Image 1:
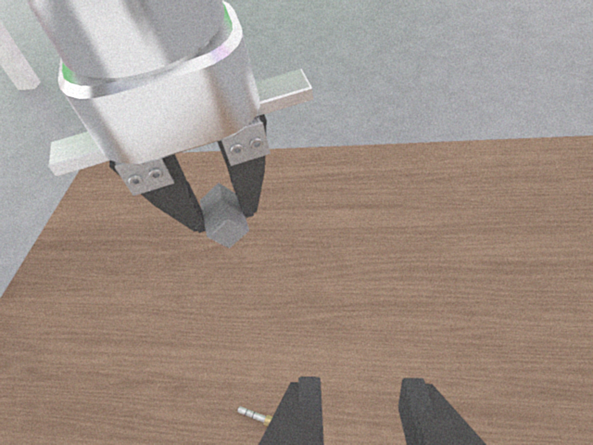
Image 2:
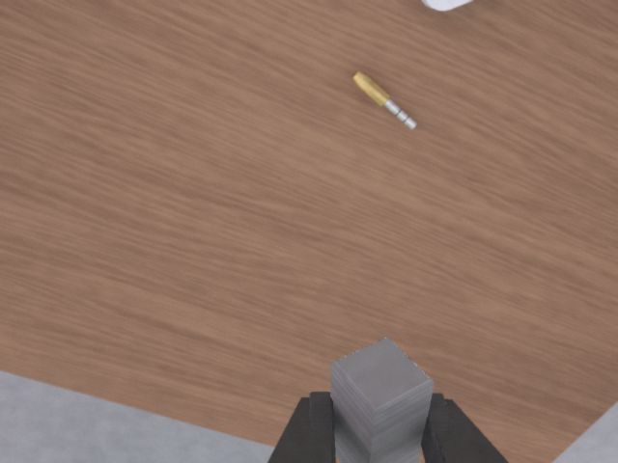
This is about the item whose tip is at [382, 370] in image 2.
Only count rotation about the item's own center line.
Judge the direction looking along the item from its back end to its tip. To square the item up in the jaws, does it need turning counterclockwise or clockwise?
counterclockwise
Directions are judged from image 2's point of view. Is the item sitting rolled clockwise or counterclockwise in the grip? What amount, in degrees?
counterclockwise, 31 degrees
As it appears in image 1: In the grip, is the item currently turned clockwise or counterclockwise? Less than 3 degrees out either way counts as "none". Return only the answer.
counterclockwise
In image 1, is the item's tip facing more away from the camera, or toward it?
toward
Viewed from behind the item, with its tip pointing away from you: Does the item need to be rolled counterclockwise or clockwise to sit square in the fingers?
counterclockwise
